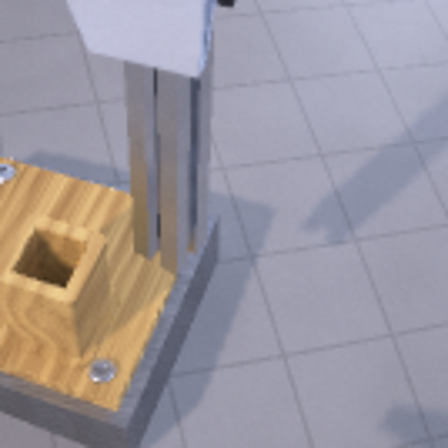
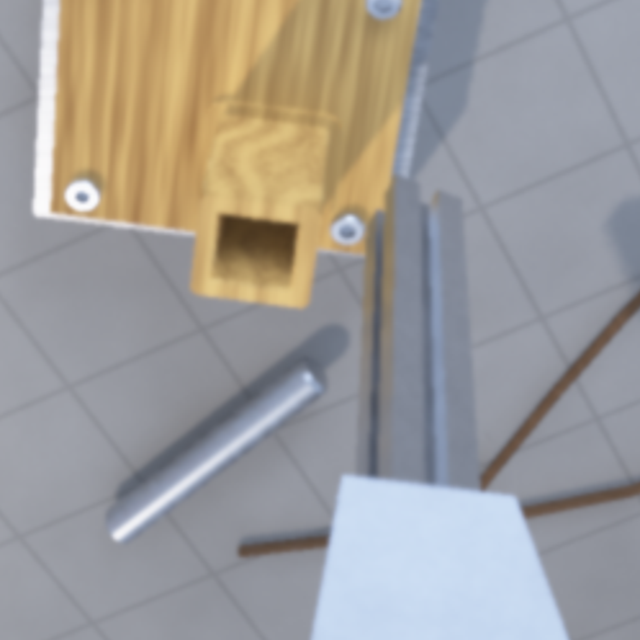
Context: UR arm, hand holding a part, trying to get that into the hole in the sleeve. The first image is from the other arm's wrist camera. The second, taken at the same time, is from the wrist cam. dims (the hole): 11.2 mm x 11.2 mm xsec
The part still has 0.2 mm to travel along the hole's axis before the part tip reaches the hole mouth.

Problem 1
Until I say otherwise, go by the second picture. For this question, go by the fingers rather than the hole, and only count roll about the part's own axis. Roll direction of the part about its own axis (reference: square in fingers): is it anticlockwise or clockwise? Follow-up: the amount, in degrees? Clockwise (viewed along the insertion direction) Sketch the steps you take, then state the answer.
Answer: Across its tip, its midline runs from [380, 201] to [446, 226]
Square in the fingers, that would run from [377, 209] to [449, 218]
So it's rolled about 16° clockwise
So: 16° clockwise

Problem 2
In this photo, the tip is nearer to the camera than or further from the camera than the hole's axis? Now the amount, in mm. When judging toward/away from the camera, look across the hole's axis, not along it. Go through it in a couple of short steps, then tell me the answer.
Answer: The second picture: tip at [413, 213], hole at [255, 252]
The first picture: tip at [170, 246], hole at [50, 256]
Let g be the gap along the axis, d the offset away from the second picture's camera, and s the offset to the right in the second picture
s ≈ 21.5 mm
In the second picture it looks -8.4 mm out along the axis: 0.61 g + 0.79 d - 0.07 s = -8.4
In the first picture it looks -2.0 mm out along the axis: 0.59 g - 0.71 d - 0.39 s = -2.0
Solving: g = 0.2 mm, d = -8.9 mm
So: 8.9 mm nearer

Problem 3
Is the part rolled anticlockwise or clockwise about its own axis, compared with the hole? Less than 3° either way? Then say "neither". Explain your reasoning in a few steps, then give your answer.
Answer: Across its tip, its midline runs from [380, 201] to [446, 226]
Matched to the hole, that would run from [377, 209] to [449, 218]
So it's rolled about 16° clockwise
So: clockwise

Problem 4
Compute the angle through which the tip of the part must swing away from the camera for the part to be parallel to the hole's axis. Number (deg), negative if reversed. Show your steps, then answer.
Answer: If it were straight, the part would be seen about 36° from end-on
It's seen about 36° from end-on
Its back end leans 36 - 36 = 0°
So: 0
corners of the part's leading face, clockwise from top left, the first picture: [164, 217], [206, 241], [176, 276], [134, 251]
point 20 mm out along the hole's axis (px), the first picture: [39, 191]
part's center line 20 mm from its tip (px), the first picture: [170, 180]
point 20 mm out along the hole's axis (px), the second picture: [239, 350]
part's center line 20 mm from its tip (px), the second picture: [414, 310]
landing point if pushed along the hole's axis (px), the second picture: [413, 213]
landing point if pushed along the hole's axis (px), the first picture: [170, 247]
